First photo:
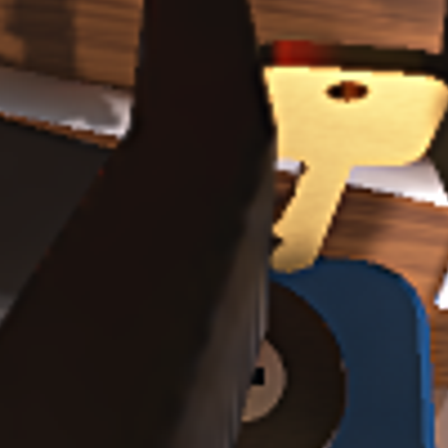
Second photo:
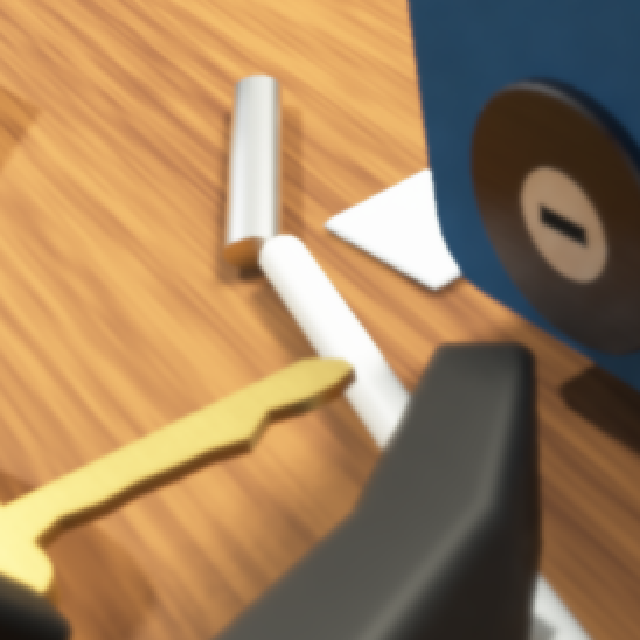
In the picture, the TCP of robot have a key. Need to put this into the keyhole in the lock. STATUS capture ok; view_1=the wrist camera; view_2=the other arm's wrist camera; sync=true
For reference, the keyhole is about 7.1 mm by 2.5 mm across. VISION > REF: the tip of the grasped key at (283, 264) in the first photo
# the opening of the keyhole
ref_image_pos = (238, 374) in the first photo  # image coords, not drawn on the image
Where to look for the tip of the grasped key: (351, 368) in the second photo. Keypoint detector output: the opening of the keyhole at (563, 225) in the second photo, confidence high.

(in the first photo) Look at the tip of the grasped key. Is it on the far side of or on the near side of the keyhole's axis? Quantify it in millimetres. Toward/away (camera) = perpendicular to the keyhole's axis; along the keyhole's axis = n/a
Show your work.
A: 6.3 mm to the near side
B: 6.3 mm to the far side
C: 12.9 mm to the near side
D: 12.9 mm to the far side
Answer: The first photo: tip at (283, 264), keyhole at (238, 374)
The second photo: tip at (351, 368), keyhole at (563, 225)
Let g be the gap along the axis, d the offset away from the first photo's camera, and s the offset to the right in the first photo
s ≈ 1.8 mm
In the first photo it looks 14.1 mm out along the axis: 0.33 g + 0.94 d - 0.01 s = 14.1
In the second photo it looks 24.3 mm out along the axis: 0.84 g + 0.44 d + 0.33 s = 24.3
Solving: g = 24.9 mm, d = 6.3 mm
Answer: B
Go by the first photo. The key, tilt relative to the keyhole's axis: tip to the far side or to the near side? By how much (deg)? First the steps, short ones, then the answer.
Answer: Tip at (283, 264)
50 mm back along its center line: (351, 65)
If it were straight, that would be at (345, 46)
The difference has a component of 15.9 px to the near side
At about 9.13 px/mm, that's 15.9 / 9.13 = 1.7 mm
Its rear end leans asin(1.7 / 50) = 2° that way, so its tip points to the far side
Answer: 2 deg to the far side
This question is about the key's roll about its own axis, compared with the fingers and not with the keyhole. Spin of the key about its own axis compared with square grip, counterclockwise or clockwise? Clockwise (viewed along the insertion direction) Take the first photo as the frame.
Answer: Clockwise
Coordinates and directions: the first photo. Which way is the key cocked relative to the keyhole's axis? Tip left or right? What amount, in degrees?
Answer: 1 deg left
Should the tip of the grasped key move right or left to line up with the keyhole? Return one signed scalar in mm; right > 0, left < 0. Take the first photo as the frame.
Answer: -1.8
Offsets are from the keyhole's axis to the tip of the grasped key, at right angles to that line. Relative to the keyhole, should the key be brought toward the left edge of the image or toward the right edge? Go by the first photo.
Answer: It should be brought toward the left edge.
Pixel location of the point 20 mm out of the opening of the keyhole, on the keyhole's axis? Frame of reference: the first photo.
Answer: (252, 321)
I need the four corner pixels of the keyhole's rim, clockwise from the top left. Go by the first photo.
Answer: (213, 363), (264, 368), (264, 386), (212, 381)
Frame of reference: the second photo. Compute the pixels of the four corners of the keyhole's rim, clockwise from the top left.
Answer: (539, 202), (586, 228), (587, 249), (540, 222)
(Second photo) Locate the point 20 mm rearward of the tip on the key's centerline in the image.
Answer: (159, 465)
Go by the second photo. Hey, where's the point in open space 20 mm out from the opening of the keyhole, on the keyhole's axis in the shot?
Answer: (406, 310)
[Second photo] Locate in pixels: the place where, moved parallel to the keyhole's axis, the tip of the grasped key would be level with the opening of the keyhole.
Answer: (545, 260)
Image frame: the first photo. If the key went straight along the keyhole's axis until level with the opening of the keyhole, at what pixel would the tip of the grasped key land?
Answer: (262, 336)
